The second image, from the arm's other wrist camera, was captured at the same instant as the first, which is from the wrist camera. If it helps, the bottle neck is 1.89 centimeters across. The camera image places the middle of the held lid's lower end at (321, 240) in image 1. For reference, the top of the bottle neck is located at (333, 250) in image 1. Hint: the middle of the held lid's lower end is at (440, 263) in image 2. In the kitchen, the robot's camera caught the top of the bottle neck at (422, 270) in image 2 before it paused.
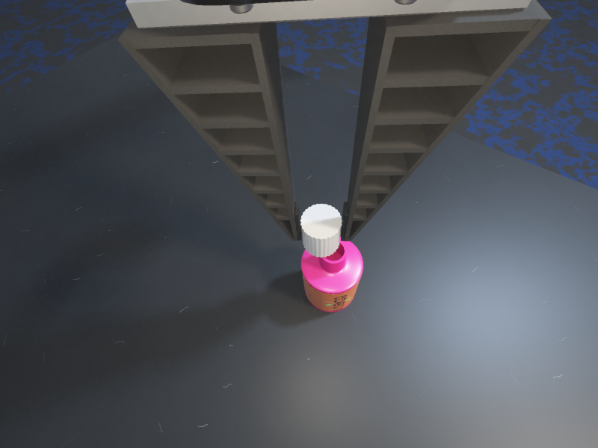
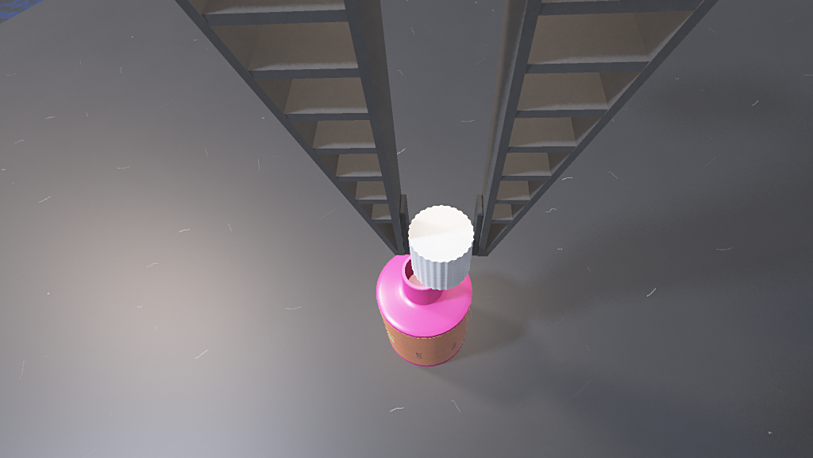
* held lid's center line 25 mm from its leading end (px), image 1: (321, 220)
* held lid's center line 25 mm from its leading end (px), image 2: (440, 232)
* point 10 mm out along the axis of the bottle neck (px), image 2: (421, 259)
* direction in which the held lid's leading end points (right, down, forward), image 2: [0.07, 0.51, 0.86]
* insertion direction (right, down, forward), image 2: [0.07, 0.51, 0.86]
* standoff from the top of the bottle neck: 11 mm
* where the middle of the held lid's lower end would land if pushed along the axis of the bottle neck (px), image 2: (440, 274)
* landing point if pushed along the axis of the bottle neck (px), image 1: (321, 247)
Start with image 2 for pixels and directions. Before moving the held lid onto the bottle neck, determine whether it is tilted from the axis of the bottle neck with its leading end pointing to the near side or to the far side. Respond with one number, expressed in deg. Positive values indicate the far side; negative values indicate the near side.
0
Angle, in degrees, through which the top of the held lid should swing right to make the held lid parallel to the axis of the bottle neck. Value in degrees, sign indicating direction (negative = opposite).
0
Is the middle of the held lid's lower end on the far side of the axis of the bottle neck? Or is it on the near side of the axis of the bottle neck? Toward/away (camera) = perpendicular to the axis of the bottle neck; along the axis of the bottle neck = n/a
near side
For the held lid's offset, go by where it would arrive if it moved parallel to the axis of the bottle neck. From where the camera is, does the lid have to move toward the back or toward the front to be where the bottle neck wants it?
back
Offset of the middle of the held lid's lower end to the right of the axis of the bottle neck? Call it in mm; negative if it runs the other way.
8
